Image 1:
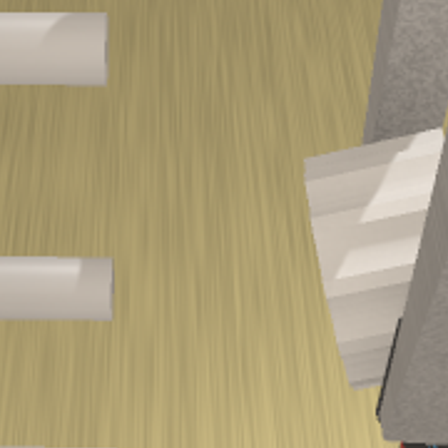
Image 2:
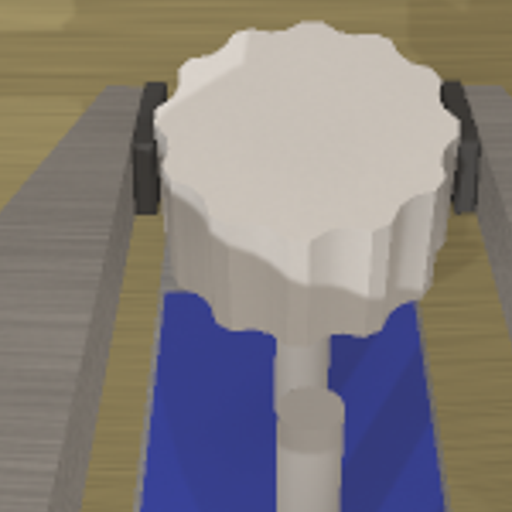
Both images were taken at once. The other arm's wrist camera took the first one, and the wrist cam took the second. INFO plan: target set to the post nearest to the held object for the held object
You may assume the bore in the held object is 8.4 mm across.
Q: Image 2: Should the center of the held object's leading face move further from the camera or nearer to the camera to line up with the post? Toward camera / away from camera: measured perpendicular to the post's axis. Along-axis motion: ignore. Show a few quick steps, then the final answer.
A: Image 2: leading end at (304, 232), post at (311, 408)
Image 1: leading end at (329, 274), post at (112, 289)
Let g be the gap along the axis, d the offset away from image 2's camera, and s the offset to the right in image 2
s ≈ -1.3 mm
In image 2 it looks 19.2 mm out along the axis: 0.73 g + 0.68 d = 19.2
In image 1 it looks 27.7 mm out along the axis: 1.0 g + 0.03 d - 0.03 s = 27.7
Solving: g = 27.7 mm, d = -1.5 mm
So: Further
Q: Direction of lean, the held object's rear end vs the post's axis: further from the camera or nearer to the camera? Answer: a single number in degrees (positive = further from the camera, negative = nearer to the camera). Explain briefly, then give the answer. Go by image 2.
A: If it were straight, the held object would be seen about 55° from end-on
It's seen about 39° from end-on
Its rear end leans 55 - 39 = 16° nearer to the camera, so its leading end points further from the camera
So: -16
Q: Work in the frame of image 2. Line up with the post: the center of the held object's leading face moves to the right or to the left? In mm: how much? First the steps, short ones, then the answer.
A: Leading end at (304, 232), post at (311, 408)
Gap along the axis ≈ 27.7 mm
Pushed straight on, it lands at (300, 417)
Its miss has a component of 10.6 px to the left
Scale that way ≈ 8.33 px/mm
Offset = 10.6 / 8.33 = 1.3 mm
So: Right, 1.3 mm
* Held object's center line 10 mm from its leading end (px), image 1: (407, 258)
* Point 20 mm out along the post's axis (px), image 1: (268, 290)
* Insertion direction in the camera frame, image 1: [-1.00, -0.01, 0.03]
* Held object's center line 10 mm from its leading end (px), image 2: (305, 171)
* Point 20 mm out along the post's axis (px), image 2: (314, 279)
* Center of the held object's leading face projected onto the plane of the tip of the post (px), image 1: (112, 272)
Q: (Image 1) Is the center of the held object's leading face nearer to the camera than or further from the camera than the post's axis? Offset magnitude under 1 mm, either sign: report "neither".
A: neither
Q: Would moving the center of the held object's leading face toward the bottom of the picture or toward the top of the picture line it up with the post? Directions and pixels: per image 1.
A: Down
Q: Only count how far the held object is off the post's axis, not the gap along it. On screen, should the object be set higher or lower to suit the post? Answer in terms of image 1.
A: lower
